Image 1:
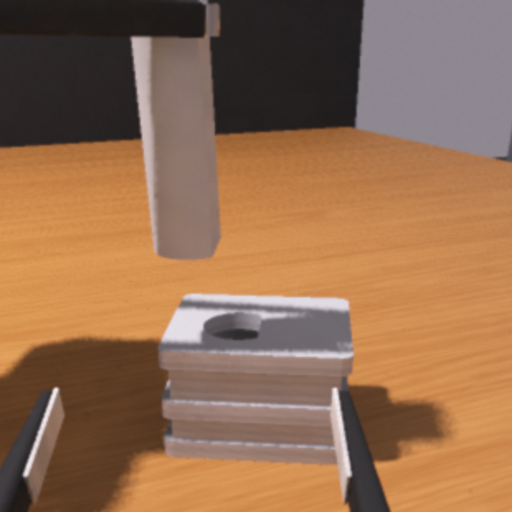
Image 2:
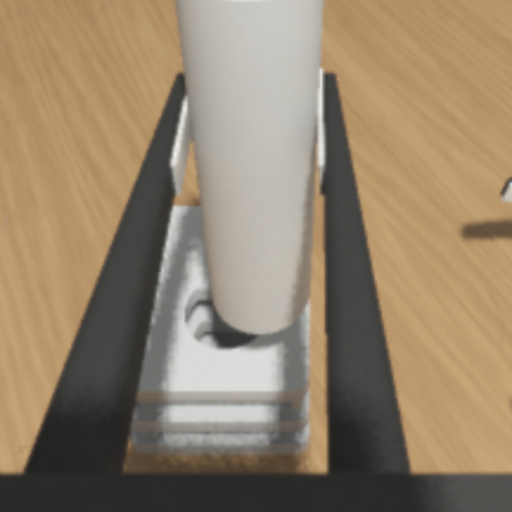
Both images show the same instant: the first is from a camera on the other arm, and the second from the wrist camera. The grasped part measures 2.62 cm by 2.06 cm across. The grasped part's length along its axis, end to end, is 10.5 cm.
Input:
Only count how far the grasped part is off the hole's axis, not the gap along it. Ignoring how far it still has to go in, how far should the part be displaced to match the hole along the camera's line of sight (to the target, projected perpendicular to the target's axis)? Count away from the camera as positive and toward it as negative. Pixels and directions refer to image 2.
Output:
+15.1 mm
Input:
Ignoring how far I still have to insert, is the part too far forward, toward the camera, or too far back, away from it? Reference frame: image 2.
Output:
It's too far forward.
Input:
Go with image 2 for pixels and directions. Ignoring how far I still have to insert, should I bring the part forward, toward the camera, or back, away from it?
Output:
I should bring it back.
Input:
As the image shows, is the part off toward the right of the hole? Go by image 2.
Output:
Yes
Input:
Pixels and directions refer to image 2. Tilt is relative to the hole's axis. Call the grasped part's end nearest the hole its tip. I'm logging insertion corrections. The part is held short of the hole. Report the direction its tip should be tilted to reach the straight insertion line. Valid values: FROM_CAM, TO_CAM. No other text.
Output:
TO_CAM
